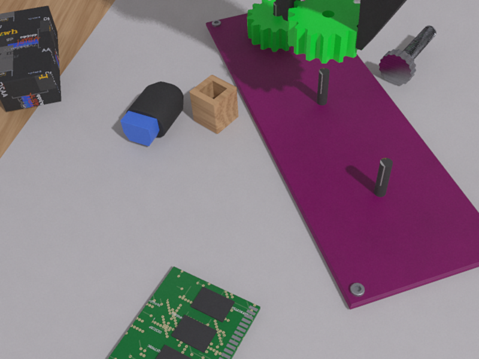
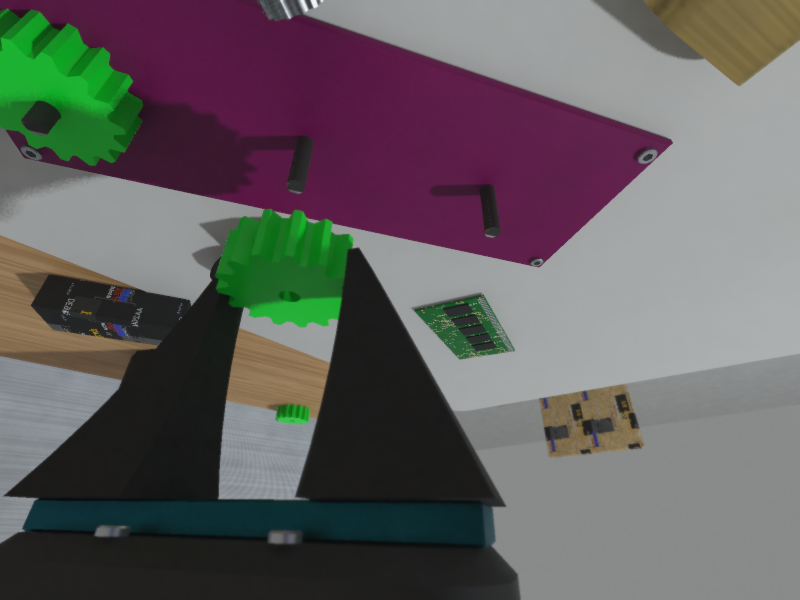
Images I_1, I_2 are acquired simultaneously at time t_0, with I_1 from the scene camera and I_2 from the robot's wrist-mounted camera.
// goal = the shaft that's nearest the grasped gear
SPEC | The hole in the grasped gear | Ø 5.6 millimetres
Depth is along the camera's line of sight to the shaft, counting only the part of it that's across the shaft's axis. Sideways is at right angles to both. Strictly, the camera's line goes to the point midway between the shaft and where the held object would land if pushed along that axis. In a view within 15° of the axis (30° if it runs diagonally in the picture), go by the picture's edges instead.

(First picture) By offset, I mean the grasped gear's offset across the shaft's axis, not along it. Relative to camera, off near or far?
Near
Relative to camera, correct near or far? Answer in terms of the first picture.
Far
